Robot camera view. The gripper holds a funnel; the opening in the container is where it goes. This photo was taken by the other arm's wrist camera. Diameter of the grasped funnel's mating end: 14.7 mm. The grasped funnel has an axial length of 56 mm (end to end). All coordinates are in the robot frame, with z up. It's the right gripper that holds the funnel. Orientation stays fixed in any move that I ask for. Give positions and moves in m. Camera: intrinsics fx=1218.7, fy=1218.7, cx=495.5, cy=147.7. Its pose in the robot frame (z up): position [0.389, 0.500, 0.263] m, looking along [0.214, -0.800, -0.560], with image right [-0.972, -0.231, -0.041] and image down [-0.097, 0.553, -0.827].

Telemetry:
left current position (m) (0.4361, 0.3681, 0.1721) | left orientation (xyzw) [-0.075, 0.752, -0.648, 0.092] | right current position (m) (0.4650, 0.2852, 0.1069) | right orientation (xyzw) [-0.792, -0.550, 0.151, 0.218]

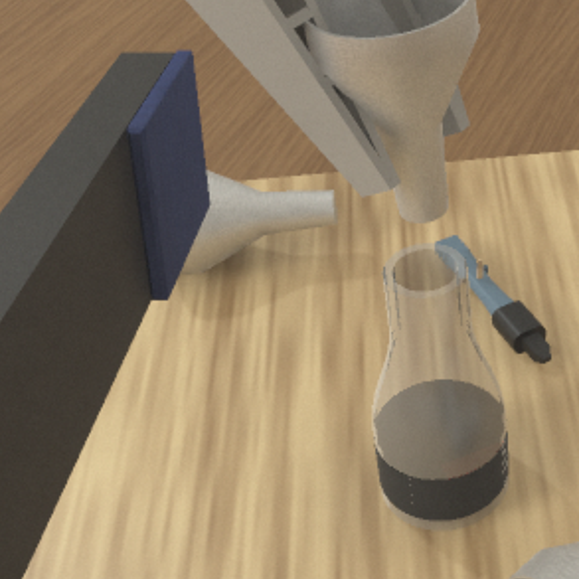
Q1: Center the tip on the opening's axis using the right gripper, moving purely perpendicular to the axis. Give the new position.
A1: (0.4656, 0.2868, 0.1069)
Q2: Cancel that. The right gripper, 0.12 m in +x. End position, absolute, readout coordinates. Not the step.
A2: (0.5850, 0.2852, 0.1069)
